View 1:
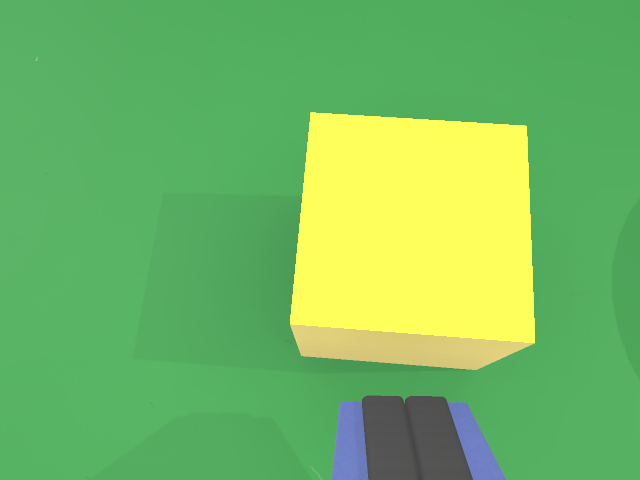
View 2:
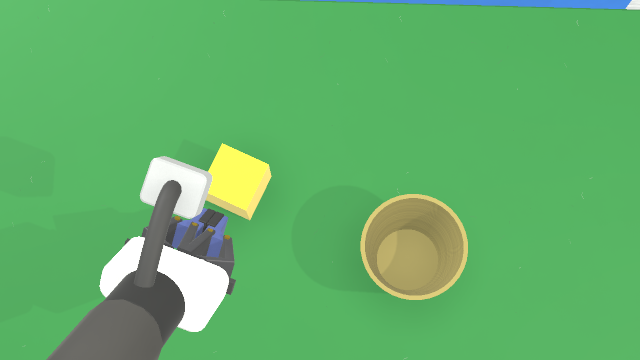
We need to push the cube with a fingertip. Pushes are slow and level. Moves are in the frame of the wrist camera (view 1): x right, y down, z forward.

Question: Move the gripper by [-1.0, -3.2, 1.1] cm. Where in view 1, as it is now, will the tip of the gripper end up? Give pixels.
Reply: [344, 275]

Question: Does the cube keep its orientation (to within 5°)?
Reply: No.

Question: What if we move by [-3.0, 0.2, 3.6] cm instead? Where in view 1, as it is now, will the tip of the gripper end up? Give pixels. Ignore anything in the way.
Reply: [258, 408]

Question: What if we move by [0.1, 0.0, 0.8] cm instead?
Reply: [401, 440]
